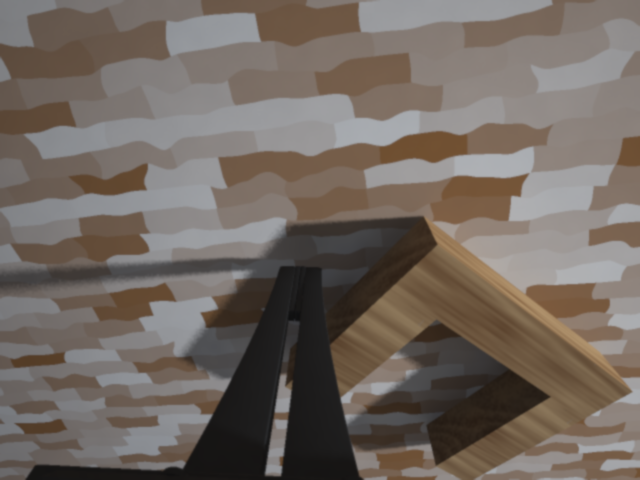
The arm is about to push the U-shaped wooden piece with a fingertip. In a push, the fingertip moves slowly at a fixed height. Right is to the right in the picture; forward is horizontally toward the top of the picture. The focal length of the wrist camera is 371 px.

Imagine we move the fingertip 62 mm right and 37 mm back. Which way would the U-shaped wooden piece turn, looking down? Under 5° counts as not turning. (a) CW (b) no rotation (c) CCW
b

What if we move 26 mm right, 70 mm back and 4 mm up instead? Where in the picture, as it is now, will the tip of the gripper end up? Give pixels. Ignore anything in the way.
(354, 390)

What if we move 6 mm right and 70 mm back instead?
(315, 383)
